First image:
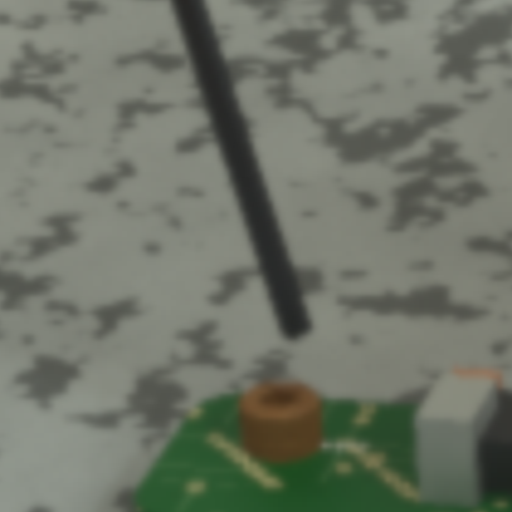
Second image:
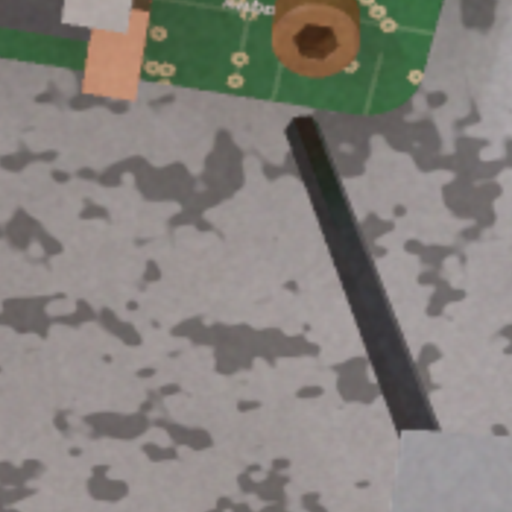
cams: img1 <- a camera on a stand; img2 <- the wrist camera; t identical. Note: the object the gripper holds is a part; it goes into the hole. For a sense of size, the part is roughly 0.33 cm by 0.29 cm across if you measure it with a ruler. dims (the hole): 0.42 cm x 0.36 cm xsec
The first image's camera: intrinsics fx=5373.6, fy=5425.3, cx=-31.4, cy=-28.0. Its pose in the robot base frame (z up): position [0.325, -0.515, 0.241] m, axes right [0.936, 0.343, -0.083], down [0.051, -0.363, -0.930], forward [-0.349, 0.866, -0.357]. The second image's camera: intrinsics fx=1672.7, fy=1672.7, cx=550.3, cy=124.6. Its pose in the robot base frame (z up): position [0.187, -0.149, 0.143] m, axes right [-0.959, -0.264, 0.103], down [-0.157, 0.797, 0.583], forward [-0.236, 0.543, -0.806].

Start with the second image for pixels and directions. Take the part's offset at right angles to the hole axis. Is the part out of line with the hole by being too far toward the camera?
No
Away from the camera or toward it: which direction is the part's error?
Away from the camera.
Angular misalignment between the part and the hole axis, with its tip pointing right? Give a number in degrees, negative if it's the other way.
-15
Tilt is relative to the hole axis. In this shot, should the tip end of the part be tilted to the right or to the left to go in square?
It should be tilted to the right.
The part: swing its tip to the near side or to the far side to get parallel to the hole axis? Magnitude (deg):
3° to the far side
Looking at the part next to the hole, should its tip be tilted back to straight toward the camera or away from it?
Its tip should be tilted back away from the camera.
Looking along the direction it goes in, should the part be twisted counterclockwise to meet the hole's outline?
No.
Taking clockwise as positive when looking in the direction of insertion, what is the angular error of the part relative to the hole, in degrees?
-11°
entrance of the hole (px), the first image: (279, 396)
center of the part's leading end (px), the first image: (298, 334)
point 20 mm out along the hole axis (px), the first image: (266, 206)
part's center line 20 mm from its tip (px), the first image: (236, 147)
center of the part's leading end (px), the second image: (301, 126)
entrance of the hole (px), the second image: (316, 43)
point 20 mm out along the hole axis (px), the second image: (313, 176)
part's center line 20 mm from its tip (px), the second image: (358, 273)
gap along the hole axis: 3.4 mm
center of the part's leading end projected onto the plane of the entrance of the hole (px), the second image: (301, 105)
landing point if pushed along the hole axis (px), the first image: (300, 365)
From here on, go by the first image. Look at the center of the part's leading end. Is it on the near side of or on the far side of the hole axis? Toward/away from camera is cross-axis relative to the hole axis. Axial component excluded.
far side
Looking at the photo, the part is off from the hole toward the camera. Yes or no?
No
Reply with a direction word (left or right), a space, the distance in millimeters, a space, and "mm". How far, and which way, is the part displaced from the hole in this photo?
right 2.2 mm
